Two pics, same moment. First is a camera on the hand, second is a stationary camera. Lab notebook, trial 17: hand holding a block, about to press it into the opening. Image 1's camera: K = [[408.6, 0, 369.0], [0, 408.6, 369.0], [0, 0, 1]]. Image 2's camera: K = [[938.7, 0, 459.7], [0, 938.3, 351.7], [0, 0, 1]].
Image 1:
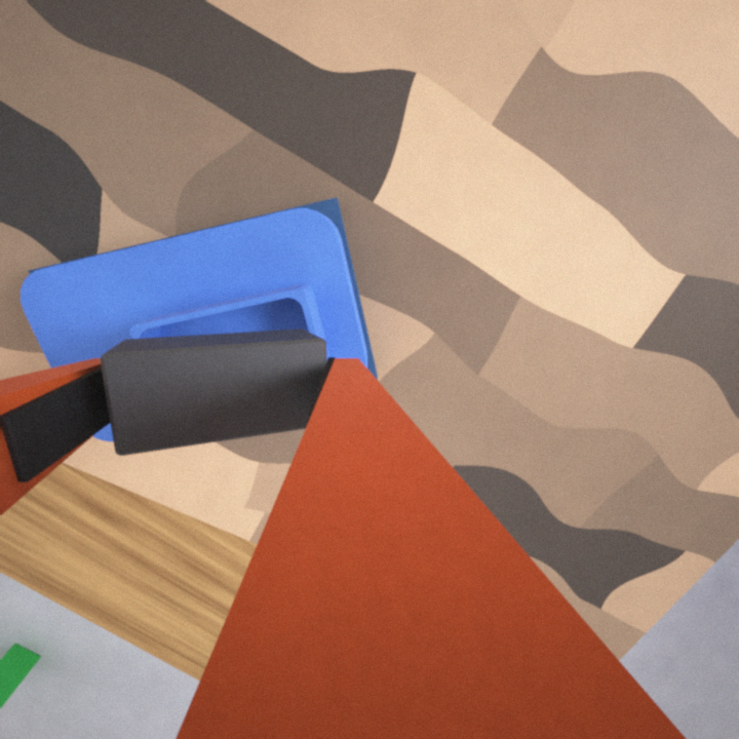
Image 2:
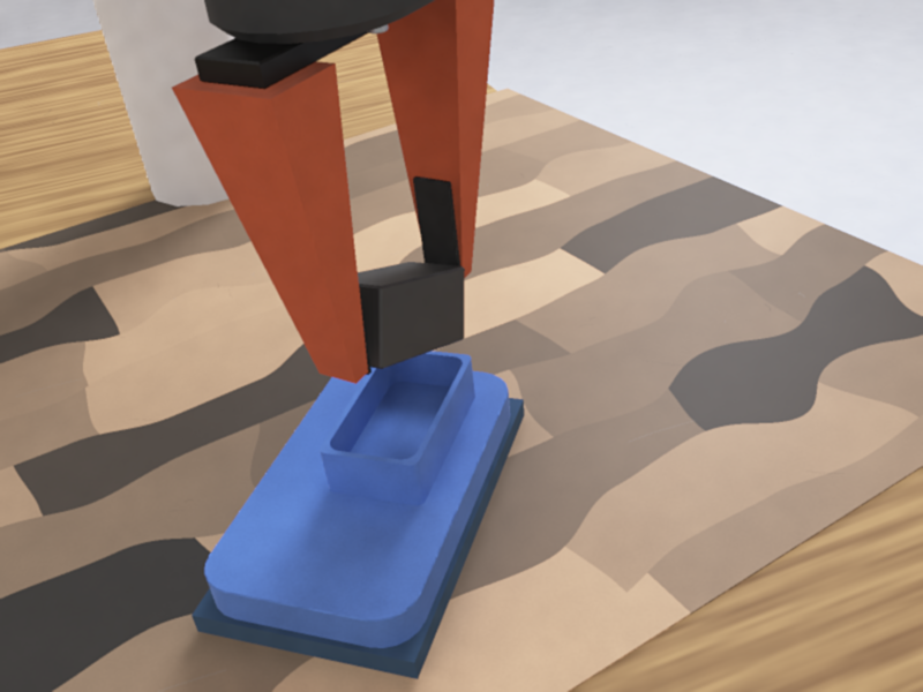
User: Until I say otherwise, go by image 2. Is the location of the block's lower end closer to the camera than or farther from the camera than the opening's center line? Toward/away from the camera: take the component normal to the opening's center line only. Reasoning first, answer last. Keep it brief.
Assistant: Image 2: leading end at (397, 349), opening at (399, 400)
Image 1: leading end at (223, 372), opening at (230, 356)
Let g be the gap along the axis, d the offset away from image 2's camera, and s the offset to the right in image 2
s ≈ 2.1 mm
In image 2 it looks 16.0 mm out along the axis: 0.8 g + 0.6 d = 16.0
In image 1 it looks 4.4 mm out along the axis: 0.41 g - 0.91 d + 0.01 s = 4.4
Solving: g = 17.6 mm, d = 3.1 mm
So: farther
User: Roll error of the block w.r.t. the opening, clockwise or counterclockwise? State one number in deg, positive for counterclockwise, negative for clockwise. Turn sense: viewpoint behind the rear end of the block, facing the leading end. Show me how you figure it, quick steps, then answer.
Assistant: Across its leading end, its midline runs from (370, 345) to (424, 353)
Matched to the opening, that would run from (367, 346) to (427, 352)
So it's rolled about 12° clockwise
So: -12
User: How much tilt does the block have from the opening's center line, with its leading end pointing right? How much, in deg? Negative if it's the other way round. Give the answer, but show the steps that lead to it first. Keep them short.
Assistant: Leading end at (397, 349)
20 mm back along its center line: (396, 286)
If it were straight, that would be at (388, 295)
The difference has a component of 10.0 px right
At about 3.3 px/mm, that's 10.0 / 3.3 = 3.0 mm
Its rear end leans asin(3.0 / 20) = 9° that way, so its leading end points left
So: -9
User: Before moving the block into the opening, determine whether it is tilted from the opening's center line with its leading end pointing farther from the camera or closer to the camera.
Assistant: closer
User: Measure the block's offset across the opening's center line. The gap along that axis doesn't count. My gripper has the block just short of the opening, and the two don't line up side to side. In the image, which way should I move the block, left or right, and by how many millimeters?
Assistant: Left, 2.1 mm
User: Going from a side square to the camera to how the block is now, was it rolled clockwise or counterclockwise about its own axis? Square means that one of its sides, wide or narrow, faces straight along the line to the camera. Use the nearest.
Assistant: clockwise
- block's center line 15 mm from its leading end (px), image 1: (226, 385)
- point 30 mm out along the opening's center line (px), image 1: (191, 390)
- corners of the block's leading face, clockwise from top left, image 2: (325, 359), (410, 332), (462, 339), (381, 369)
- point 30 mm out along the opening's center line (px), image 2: (385, 322)
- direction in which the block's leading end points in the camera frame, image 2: [-0.01, 0.97, 0.23]
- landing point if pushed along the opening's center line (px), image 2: (404, 394)
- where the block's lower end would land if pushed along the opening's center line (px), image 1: (242, 355)
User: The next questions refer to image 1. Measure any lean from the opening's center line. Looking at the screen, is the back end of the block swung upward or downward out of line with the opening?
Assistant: upward
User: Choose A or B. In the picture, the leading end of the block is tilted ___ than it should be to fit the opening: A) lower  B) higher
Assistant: A
